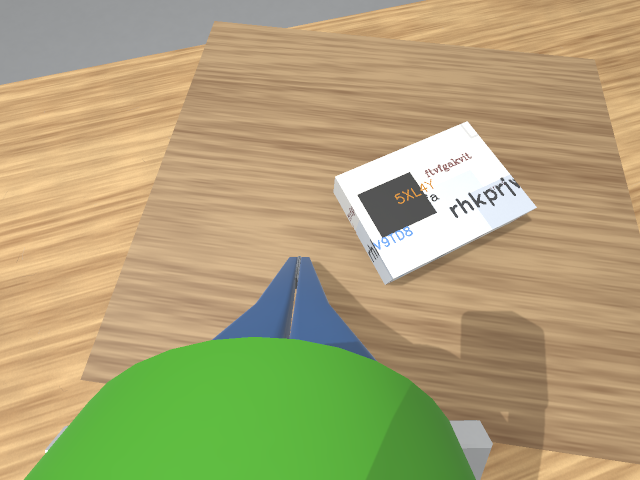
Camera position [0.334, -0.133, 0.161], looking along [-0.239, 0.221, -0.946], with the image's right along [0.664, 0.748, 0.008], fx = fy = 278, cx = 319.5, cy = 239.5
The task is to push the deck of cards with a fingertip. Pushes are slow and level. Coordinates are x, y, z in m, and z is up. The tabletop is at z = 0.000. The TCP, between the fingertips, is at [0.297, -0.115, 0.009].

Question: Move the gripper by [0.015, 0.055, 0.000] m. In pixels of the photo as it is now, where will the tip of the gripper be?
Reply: [385, 219]

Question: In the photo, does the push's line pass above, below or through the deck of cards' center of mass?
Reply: Through it

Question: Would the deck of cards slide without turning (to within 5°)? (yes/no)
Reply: yes

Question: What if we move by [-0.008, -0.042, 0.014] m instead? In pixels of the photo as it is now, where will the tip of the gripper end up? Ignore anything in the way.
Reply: [223, 296]
